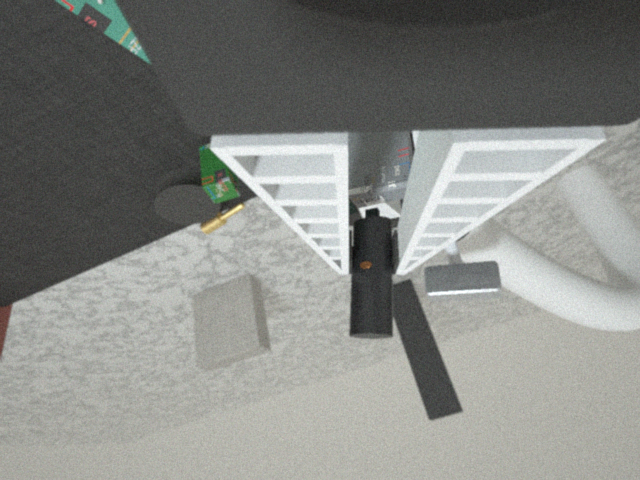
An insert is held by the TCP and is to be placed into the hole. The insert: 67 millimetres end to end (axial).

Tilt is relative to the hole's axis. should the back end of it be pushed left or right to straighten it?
right
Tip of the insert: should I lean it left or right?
Left.
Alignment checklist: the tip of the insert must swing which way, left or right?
left
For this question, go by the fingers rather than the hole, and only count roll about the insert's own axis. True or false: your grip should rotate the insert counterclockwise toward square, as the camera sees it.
False
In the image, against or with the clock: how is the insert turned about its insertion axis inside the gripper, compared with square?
against the clock
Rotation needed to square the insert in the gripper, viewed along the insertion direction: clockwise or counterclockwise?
Clockwise
